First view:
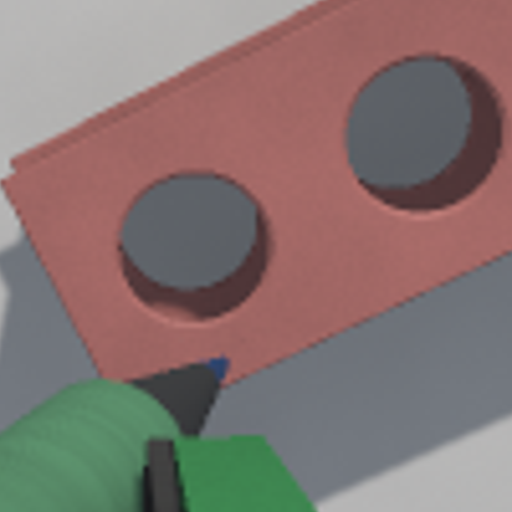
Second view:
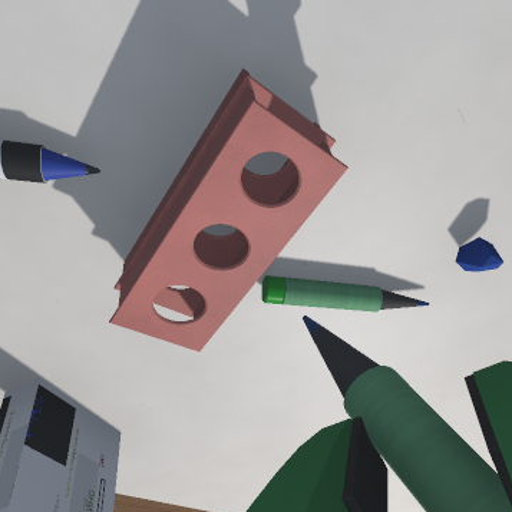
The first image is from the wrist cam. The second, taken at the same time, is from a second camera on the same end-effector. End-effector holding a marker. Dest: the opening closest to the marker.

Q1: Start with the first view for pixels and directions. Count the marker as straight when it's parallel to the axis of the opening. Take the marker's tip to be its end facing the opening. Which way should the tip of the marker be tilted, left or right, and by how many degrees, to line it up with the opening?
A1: Left, 19 degrees
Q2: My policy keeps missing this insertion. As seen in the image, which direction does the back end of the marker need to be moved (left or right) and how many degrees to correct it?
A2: Right, 19 degrees
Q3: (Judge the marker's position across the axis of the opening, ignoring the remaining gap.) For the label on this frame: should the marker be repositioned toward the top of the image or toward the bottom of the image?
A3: Bottom
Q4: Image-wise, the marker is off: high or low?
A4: High
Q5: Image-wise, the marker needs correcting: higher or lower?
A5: Lower
